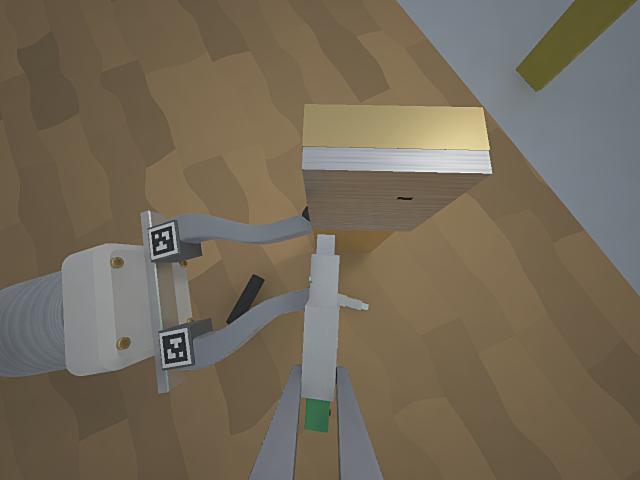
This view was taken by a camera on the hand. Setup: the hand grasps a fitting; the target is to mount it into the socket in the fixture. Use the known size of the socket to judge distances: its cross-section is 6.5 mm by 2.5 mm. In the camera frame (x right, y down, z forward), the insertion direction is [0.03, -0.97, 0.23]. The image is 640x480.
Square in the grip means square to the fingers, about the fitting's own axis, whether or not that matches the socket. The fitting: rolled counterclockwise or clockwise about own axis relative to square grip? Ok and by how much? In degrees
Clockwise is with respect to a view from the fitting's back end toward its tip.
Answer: Can't tell exactly from this view: somewhere between 1.0 degrees counterclockwise and 29.0 degrees counterclockwise. I'd look again from closer, or from another side.

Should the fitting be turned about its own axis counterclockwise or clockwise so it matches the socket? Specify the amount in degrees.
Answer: Unclear from this view: probably between 26.0 degrees clockwise and 2.0 degrees counterclockwise. A closer look or another angle would help.

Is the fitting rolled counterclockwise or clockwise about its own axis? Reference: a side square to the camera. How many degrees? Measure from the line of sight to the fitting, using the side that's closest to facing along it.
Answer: Unclear from this view: somewhere between 19.0 degrees clockwise and 9.0 degrees counterclockwise. I'd look again from closer, or from another side.

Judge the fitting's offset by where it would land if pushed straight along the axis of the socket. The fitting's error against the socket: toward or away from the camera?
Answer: Toward

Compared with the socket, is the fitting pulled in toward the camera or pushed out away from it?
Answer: Pulled in

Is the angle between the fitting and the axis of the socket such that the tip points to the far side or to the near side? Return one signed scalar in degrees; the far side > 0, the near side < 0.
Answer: -14.0

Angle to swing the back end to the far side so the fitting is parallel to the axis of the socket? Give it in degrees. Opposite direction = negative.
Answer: -14.0

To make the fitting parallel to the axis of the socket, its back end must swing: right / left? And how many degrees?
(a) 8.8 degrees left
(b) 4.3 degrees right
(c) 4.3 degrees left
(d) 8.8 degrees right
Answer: b

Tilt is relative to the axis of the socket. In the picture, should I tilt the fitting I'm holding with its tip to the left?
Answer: Yes

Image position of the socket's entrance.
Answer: [404, 198]

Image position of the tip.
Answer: [326, 234]

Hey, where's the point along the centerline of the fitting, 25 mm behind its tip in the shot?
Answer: [322, 305]

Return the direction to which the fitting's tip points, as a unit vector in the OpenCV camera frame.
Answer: [0.05, -1.00, -0.02]

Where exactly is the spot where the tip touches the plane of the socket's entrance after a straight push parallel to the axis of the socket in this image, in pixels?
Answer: [327, 184]

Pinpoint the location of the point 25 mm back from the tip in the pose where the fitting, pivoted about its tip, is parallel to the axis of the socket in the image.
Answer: [324, 308]

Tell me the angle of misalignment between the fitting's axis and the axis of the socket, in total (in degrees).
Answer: 14.6
